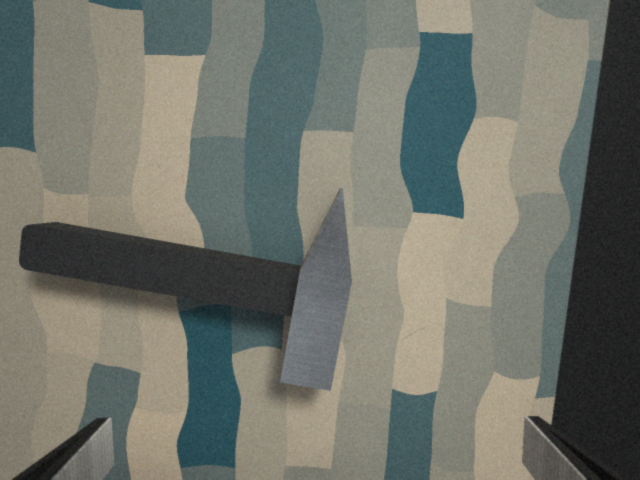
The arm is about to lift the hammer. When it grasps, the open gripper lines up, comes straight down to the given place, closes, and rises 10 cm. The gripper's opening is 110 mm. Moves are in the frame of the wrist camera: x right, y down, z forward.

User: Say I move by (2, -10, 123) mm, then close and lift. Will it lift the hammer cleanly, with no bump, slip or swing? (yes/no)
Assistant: yes

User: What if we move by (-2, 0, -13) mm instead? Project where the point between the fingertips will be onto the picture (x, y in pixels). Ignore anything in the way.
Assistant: (311, 467)

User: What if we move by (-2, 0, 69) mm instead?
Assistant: (315, 361)
